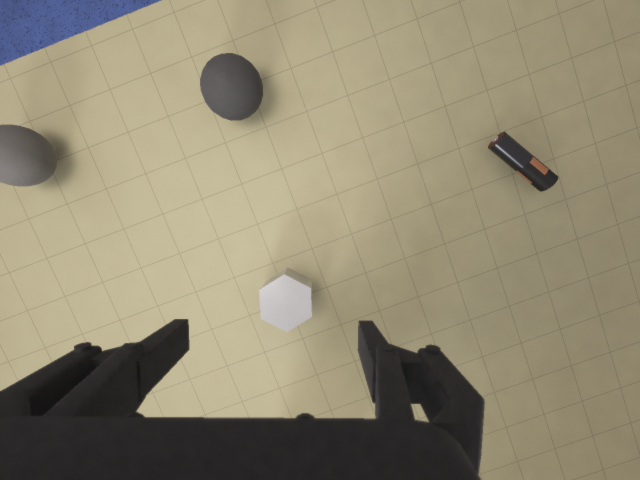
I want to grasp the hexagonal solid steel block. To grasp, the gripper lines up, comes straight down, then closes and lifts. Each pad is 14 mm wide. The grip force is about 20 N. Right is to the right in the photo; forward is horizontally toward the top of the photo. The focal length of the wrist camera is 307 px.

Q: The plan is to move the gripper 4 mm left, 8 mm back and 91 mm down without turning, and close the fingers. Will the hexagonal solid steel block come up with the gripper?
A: Yes.

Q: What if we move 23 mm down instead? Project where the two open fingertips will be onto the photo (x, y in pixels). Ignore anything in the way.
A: [208, 316] and [352, 317]

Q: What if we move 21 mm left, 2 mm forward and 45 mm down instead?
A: [185, 300] and [312, 301]

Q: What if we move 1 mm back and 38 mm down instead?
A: [217, 308] and [349, 309]

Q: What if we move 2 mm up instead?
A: [186, 337] and [358, 338]
